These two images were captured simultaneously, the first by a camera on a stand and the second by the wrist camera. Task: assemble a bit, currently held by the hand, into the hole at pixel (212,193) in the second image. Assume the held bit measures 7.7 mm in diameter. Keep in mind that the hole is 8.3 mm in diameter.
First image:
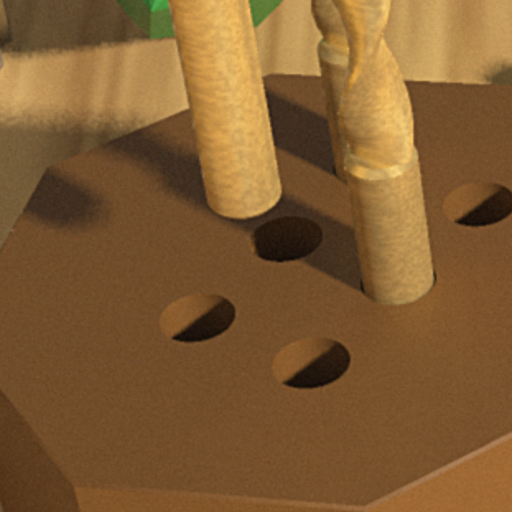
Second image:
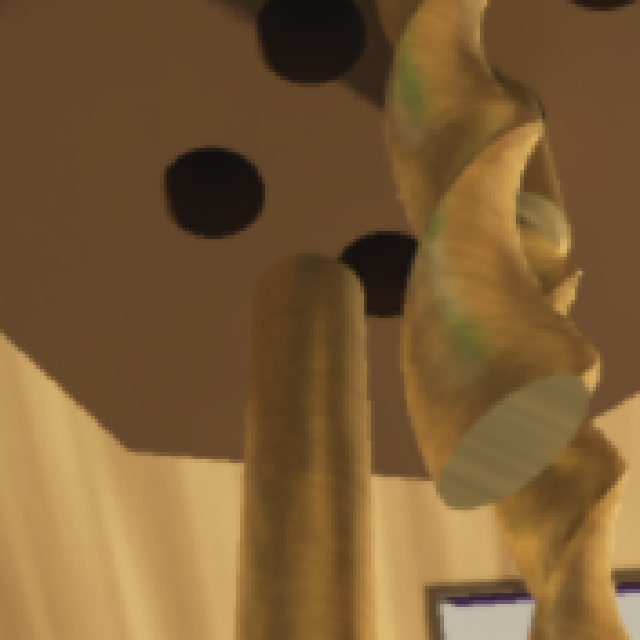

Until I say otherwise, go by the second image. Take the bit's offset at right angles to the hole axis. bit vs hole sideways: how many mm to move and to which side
7.4 mm, left
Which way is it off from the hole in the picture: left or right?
Right
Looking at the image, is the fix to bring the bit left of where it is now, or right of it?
The fix is to bring it left.
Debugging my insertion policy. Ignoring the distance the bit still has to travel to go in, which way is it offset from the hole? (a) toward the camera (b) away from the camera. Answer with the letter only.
a
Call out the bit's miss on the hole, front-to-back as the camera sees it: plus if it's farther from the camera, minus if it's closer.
-1.2 mm
